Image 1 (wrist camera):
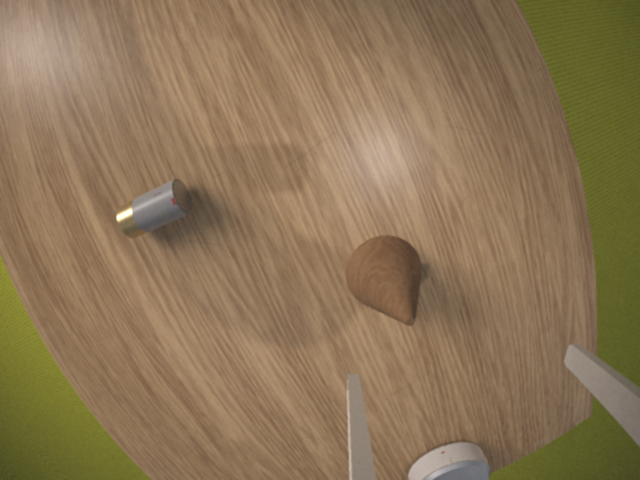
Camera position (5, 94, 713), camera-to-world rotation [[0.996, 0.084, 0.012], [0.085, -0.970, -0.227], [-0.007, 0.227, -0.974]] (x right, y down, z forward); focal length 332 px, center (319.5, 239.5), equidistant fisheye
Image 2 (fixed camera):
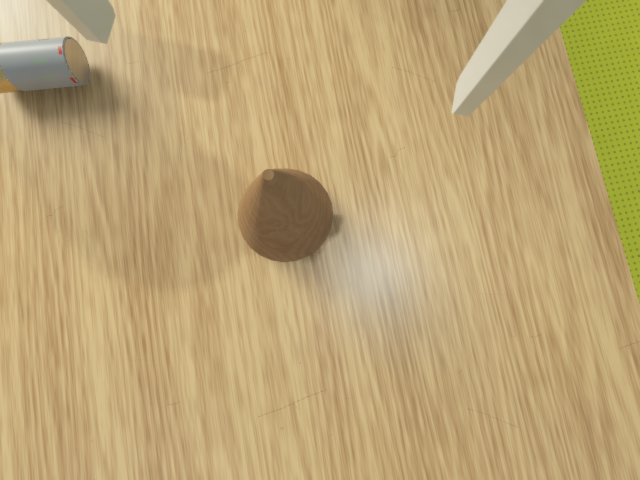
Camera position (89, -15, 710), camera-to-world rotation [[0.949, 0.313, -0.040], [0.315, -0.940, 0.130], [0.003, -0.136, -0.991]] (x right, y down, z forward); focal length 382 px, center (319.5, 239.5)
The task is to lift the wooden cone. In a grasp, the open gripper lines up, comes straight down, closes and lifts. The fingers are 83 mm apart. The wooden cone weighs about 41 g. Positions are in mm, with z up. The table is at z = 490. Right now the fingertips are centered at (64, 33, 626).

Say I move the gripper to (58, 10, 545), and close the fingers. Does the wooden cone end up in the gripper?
No.
